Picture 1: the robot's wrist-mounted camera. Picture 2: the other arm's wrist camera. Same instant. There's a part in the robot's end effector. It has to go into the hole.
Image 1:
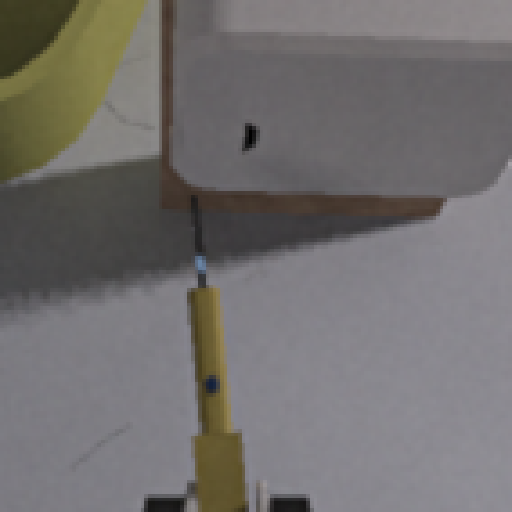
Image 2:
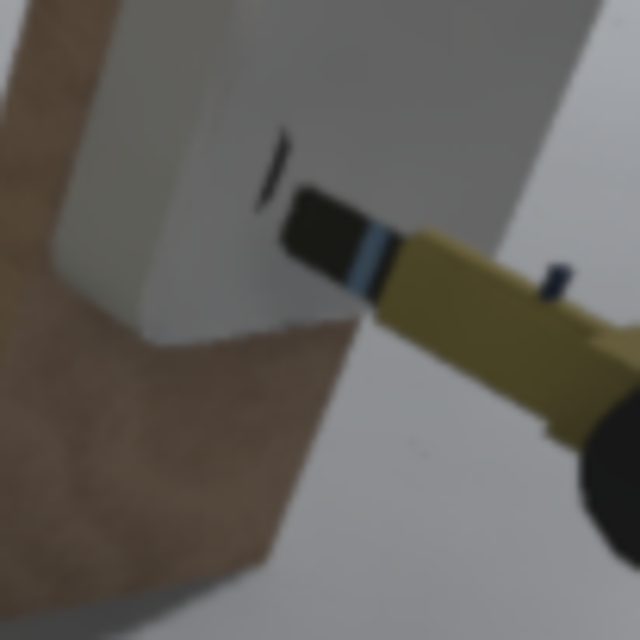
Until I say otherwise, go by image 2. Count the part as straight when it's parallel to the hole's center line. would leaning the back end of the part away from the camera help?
no

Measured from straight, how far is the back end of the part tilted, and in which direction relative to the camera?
6°, away from the camera

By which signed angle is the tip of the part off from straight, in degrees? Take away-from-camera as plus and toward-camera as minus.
-6°

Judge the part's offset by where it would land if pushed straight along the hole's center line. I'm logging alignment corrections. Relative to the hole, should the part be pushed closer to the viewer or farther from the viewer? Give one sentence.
It should be pushed farther from the viewer.

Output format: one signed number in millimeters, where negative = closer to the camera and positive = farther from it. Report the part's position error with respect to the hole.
-5.4

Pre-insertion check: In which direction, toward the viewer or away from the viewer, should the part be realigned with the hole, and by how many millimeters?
Away from the viewer, 5.4 mm
